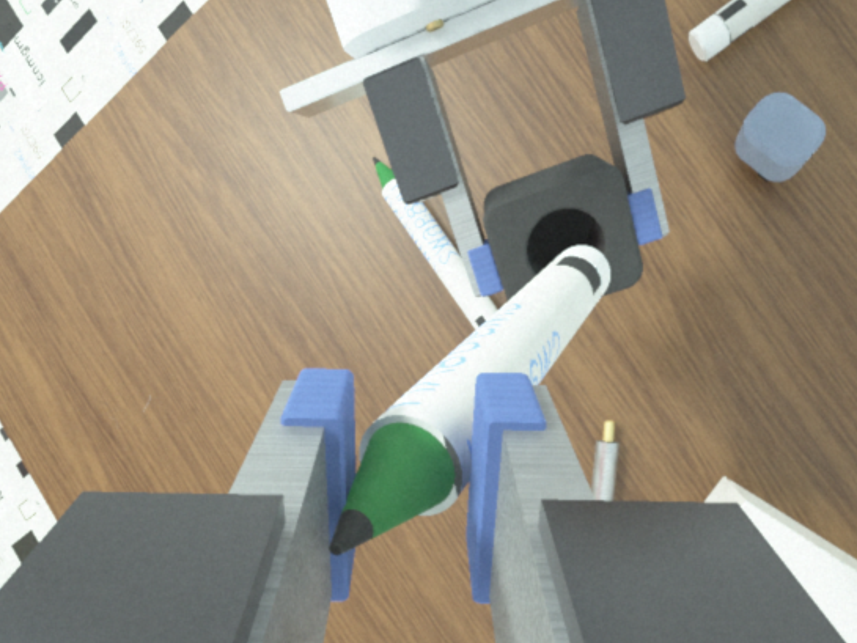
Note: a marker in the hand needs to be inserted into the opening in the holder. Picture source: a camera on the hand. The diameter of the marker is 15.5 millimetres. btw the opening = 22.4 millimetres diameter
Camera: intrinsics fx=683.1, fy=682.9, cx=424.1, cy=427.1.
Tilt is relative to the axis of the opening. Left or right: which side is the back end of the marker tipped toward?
Left

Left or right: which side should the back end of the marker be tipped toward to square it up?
Right

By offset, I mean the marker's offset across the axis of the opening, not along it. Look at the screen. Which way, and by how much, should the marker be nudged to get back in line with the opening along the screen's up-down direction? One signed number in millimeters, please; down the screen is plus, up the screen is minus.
-3.8 mm

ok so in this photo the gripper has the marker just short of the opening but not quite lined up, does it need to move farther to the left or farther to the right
farther to the left
